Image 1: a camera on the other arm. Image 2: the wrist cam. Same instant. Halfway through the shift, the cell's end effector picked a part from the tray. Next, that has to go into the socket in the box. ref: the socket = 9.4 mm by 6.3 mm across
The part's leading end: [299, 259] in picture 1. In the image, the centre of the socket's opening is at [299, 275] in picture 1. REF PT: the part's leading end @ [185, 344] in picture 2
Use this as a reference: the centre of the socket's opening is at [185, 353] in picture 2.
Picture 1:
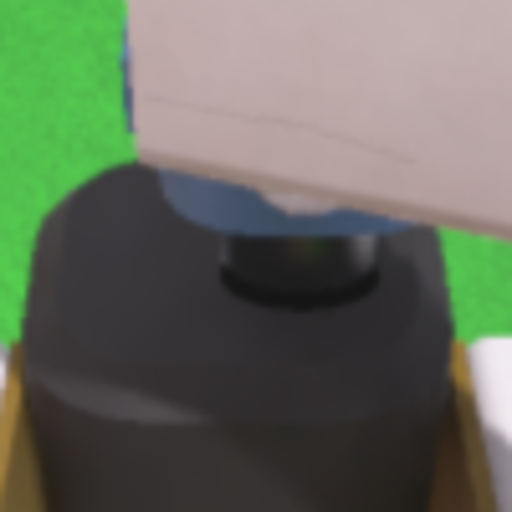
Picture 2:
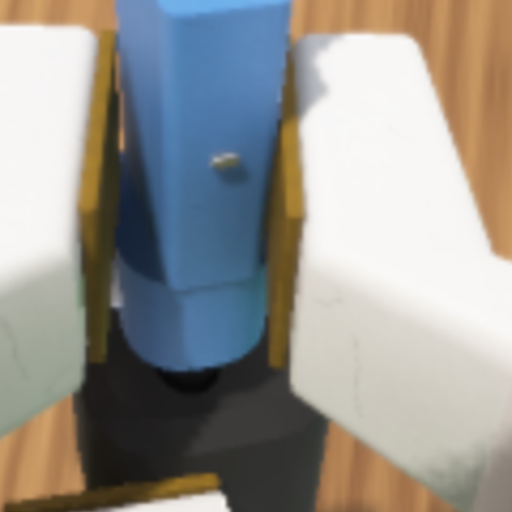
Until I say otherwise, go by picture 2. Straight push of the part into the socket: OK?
Yes. It's lined up and straight, so guide it straight in.

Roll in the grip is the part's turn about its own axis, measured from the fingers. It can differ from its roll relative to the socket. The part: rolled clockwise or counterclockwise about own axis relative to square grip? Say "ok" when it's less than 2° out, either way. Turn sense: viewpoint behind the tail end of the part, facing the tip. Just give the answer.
Counterclockwise

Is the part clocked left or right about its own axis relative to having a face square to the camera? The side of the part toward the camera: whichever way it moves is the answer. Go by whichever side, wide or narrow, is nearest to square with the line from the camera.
Right
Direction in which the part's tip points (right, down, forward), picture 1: [0.00, 0.66, 0.75]
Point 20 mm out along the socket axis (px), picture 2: [188, 193]
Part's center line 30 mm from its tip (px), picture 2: [190, 83]
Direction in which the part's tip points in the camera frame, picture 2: [-0.02, 0.74, 0.67]
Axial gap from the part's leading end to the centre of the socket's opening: 1.1 mm
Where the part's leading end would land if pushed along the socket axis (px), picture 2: [184, 352]
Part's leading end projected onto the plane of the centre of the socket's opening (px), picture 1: [298, 275]
